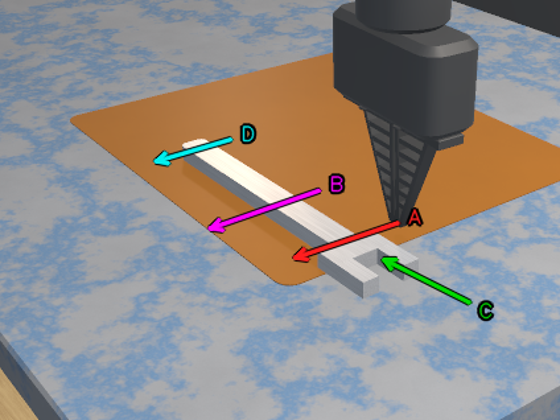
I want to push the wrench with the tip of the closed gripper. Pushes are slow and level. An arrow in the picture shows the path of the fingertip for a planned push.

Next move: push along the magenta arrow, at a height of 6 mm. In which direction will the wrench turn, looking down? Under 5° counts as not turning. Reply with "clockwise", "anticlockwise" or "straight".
anticlockwise
